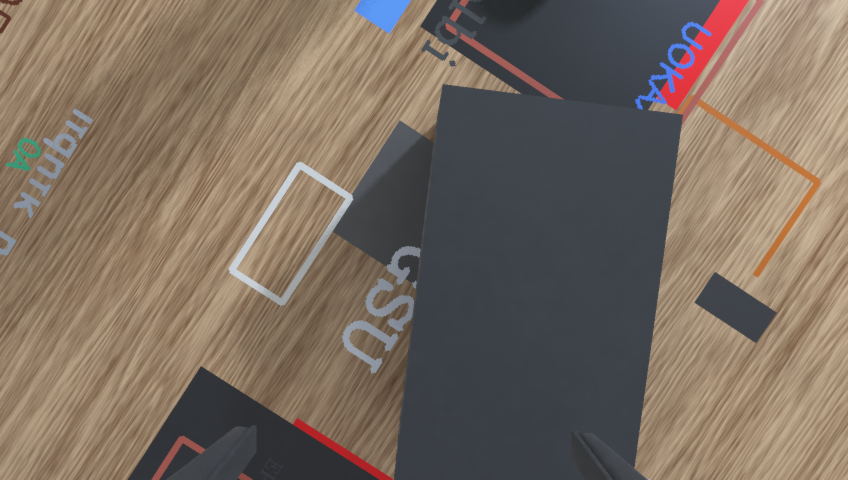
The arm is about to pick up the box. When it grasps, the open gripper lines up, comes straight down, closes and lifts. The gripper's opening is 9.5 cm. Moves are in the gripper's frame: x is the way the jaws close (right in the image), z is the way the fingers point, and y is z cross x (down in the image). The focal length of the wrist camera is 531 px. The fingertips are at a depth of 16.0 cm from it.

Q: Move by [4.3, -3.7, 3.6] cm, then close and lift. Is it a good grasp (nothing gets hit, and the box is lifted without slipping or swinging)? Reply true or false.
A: true
